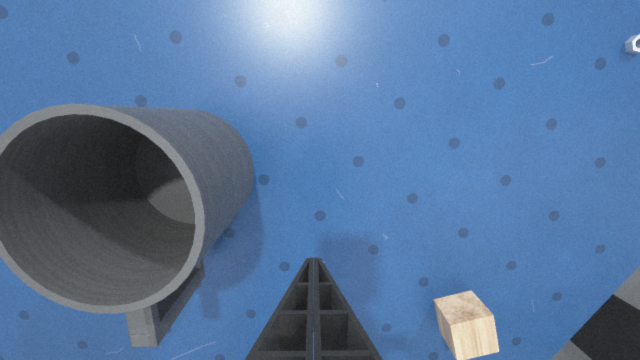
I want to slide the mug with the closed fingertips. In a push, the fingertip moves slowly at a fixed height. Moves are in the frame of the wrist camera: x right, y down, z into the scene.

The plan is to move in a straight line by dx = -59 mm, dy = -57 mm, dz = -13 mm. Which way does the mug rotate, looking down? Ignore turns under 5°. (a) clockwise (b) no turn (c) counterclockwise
c

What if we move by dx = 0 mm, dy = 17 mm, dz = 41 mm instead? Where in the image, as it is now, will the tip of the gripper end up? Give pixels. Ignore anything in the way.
(315, 280)

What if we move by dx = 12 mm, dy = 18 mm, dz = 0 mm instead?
(341, 312)
